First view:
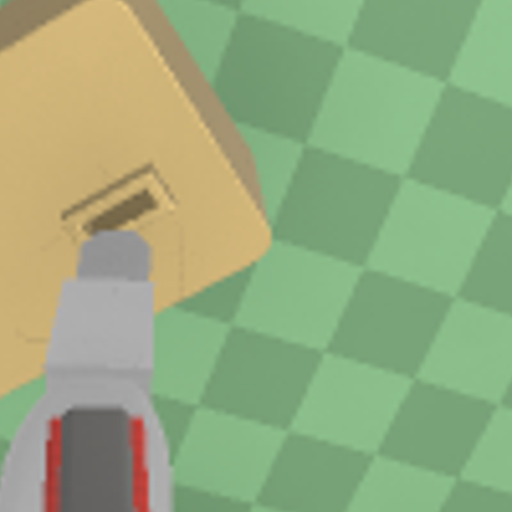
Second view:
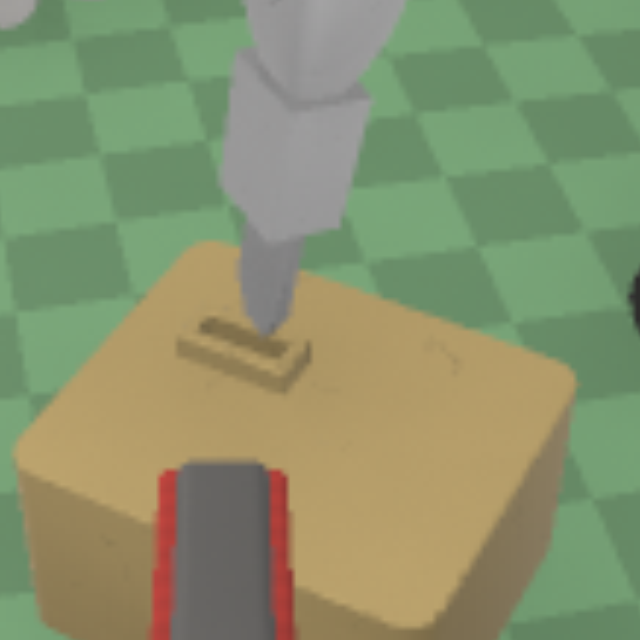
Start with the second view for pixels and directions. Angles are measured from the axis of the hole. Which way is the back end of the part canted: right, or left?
It's canted right.
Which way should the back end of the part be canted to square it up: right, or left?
It should be canted left.
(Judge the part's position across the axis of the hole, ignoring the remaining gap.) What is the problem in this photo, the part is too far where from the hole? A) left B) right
B
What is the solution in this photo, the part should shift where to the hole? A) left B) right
A
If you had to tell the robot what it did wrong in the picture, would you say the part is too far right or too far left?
I'd say it's too far right.
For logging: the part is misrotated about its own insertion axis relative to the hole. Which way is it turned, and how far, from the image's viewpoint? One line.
clockwise 32 degrees
